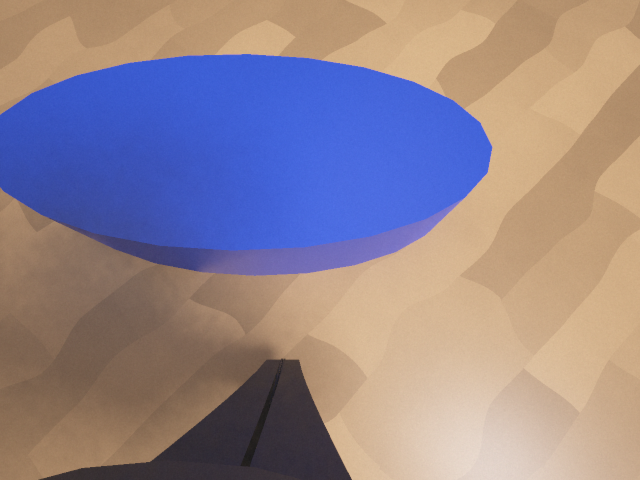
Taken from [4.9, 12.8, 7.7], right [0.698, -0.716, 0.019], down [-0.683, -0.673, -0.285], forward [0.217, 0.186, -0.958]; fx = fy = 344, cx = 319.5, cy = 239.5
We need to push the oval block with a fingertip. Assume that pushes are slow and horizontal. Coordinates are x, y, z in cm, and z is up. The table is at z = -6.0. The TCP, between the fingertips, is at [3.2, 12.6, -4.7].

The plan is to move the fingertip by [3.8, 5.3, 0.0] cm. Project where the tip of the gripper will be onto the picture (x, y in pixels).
[258, 204]

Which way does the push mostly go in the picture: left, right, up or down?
up

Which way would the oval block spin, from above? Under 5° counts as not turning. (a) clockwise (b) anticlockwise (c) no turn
c

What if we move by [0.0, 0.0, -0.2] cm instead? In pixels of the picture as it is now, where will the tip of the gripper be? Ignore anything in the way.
[283, 383]

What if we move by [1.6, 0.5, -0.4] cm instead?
[306, 337]
